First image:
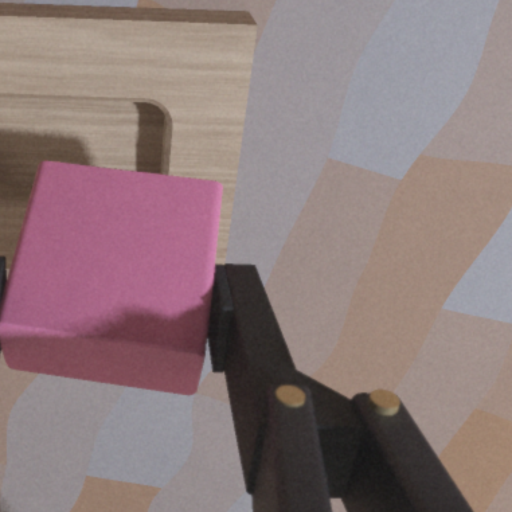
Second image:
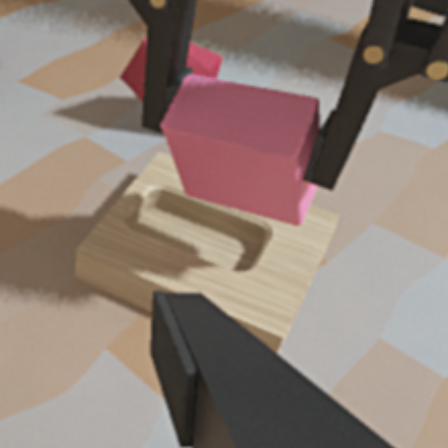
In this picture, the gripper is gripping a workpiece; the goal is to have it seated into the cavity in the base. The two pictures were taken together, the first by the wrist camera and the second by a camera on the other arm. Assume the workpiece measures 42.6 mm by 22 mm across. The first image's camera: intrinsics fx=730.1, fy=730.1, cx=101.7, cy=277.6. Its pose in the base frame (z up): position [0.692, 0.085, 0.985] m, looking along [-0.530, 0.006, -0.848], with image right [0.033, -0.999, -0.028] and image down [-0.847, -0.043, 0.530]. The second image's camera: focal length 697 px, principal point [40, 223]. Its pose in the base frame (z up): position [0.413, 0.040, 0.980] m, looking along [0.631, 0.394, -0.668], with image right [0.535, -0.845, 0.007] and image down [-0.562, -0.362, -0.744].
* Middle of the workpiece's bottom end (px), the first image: [129, 198]
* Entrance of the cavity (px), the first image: [71, 155]
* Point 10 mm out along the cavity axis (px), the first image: [68, 170]
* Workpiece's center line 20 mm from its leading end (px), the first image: [116, 268]
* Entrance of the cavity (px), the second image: [197, 224]
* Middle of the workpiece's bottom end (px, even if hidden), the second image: [250, 184]
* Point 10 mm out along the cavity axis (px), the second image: [201, 205]
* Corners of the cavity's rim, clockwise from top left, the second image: [154, 182], [273, 226], [246, 273], [121, 223]
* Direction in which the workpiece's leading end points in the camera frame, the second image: [0.34, 0.45, 0.82]
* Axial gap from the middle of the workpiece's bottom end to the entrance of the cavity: 26.3 mm
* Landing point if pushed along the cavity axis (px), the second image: [236, 239]
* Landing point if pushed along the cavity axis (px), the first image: [128, 156]
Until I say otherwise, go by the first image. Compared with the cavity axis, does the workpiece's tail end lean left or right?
Left
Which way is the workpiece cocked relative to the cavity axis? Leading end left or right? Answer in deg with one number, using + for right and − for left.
6
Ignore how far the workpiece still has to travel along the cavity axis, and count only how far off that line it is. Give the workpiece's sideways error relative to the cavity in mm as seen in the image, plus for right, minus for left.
+15.6 mm
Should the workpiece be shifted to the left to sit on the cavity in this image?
Yes
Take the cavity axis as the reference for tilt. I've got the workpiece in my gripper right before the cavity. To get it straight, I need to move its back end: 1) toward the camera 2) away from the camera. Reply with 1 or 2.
1
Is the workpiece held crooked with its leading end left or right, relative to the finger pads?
Right
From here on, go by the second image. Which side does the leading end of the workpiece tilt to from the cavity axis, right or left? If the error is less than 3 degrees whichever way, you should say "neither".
Right
